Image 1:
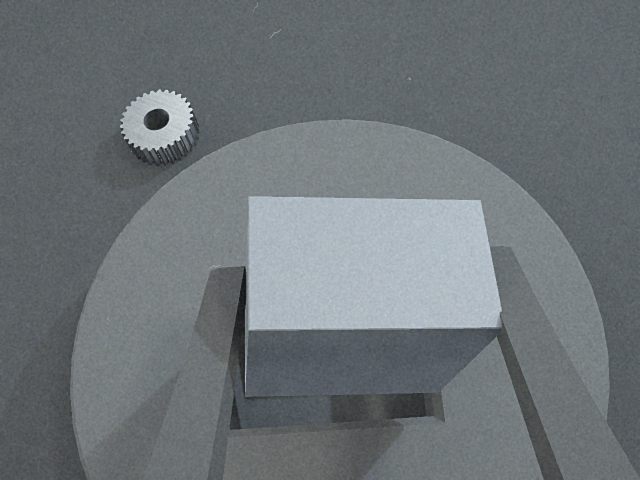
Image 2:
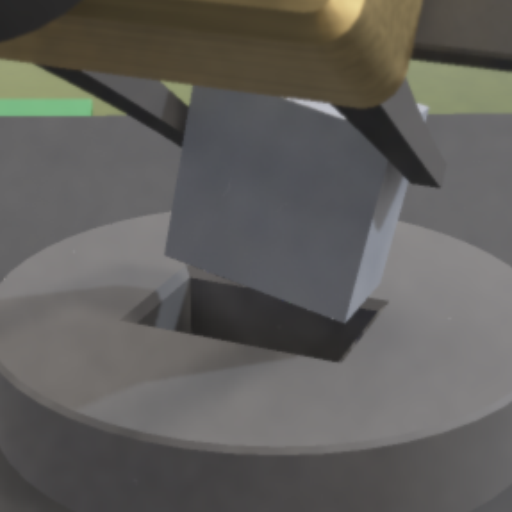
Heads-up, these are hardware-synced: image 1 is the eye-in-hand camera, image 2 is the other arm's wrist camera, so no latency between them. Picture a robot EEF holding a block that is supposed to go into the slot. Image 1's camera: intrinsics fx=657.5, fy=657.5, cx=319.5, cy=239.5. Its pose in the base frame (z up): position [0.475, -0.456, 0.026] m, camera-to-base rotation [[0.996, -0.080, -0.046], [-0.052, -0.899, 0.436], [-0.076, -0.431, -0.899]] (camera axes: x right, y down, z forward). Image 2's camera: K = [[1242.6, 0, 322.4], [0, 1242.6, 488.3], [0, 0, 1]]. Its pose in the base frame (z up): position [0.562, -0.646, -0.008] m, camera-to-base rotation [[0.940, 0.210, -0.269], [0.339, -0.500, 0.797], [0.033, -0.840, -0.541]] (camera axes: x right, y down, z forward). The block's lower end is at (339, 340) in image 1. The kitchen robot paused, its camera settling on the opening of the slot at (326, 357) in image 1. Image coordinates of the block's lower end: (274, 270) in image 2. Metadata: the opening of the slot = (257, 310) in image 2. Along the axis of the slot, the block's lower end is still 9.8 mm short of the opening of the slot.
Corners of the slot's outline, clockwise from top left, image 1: (228, 305), (419, 290), (435, 414), (227, 428)
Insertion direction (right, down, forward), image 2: [-0.03, 0.84, 0.54]

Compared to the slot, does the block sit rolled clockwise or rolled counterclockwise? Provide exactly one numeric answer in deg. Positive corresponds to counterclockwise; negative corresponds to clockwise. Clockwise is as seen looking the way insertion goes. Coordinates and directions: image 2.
-0.1

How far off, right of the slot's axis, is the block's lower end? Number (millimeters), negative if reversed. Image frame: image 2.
4

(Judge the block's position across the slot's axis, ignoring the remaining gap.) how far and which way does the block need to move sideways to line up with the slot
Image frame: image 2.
4 mm left
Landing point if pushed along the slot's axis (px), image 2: (274, 311)
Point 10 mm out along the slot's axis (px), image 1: (323, 344)
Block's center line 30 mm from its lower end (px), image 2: (304, 136)
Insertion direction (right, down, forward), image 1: [0.08, 0.43, 0.90]
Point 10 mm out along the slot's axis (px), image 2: (257, 267)
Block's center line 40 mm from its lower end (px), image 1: (373, 260)

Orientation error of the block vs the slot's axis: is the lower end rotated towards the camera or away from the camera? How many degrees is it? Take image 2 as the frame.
Away, 2.5°
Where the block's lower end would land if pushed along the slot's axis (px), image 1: (341, 352)

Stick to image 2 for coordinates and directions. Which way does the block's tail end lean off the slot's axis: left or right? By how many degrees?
Right, 10.9°

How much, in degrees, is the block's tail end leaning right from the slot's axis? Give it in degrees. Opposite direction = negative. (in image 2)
10.9
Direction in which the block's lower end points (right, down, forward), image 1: [-0.11, 0.47, 0.88]

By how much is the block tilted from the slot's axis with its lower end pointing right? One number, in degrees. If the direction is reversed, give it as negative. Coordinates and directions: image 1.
-11.2

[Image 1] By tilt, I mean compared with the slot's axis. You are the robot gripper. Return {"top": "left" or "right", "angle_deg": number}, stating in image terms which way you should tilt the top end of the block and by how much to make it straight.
{"top": "left", "angle_deg": 11.2}

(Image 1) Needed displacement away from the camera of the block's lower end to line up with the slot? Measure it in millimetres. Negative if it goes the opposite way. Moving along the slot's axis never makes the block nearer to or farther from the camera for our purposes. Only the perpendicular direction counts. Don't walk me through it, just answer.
0

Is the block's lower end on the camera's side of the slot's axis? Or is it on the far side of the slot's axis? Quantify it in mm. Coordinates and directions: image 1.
0 mm
